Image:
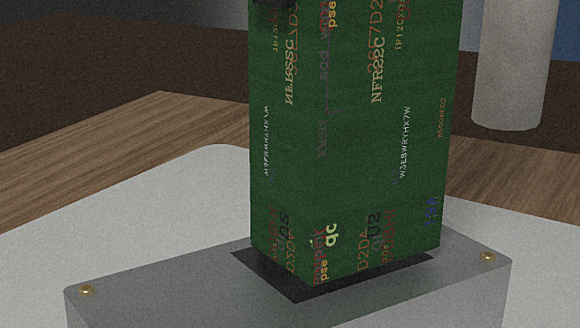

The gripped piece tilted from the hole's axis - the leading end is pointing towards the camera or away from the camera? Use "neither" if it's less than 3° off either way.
neither
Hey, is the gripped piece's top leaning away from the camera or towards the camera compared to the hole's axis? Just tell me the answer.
away
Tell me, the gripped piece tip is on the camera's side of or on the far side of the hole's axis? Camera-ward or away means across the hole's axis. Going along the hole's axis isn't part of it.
camera's side
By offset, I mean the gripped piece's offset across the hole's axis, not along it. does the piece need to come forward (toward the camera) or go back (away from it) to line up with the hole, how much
back, 1.0 mm
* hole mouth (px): (330, 255)
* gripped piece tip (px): (343, 248)
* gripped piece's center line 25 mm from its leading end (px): (347, 165)
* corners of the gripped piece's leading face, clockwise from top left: (255, 248), (370, 217), (434, 248), (311, 286)
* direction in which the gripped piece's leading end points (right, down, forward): [0.03, 0.92, 0.39]
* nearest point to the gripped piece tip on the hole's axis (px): (331, 246)
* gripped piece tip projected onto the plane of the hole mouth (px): (343, 257)
